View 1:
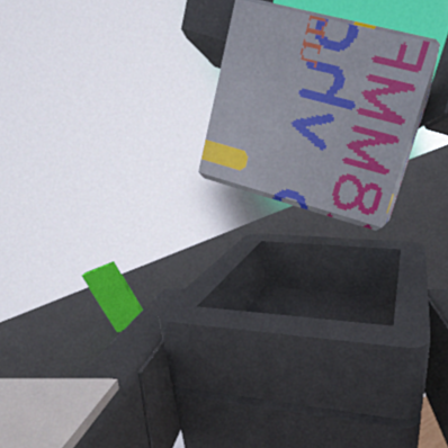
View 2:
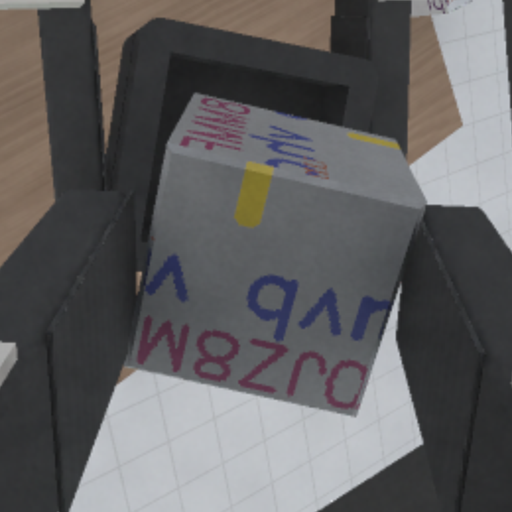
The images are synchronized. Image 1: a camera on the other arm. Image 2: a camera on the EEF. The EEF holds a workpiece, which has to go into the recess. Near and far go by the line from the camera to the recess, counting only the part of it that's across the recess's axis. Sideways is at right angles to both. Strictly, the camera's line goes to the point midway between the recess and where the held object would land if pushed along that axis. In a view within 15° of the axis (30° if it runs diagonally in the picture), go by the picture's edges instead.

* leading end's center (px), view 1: (307, 203)
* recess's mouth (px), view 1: (312, 273)
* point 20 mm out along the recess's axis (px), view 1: (310, 176)
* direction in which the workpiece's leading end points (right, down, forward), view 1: [-0.27, 0.94, 0.21]
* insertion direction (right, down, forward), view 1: [0.02, 0.92, 0.40]
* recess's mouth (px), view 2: (247, 162)
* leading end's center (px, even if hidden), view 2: (271, 207)
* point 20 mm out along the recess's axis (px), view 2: (277, 175)
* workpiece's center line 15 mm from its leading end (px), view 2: (270, 244)
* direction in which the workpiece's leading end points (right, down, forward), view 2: [0.04, -0.33, 0.94]
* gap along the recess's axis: 13.1 mm
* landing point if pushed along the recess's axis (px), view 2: (252, 195)
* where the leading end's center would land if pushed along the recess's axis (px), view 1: (309, 261)
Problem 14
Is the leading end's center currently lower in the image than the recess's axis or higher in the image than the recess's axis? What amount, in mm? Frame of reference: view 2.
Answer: lower, 5.1 mm
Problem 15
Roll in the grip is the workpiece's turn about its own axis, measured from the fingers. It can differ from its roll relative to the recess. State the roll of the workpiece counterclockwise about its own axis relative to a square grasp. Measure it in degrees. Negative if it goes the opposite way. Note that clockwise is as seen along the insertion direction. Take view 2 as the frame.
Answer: -11
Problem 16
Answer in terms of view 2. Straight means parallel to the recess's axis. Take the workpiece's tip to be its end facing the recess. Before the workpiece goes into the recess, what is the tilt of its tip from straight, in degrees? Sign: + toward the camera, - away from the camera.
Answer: -9°
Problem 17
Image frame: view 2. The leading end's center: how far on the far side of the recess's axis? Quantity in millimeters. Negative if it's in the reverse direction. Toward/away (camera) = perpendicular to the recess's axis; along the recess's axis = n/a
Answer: 4.0
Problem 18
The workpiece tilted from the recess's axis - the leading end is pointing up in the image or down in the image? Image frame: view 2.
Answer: up
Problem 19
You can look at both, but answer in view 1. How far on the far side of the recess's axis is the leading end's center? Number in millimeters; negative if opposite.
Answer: 6.5
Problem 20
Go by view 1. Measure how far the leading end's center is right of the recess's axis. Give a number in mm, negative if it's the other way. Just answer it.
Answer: -0.7
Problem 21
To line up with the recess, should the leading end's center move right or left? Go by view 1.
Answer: right
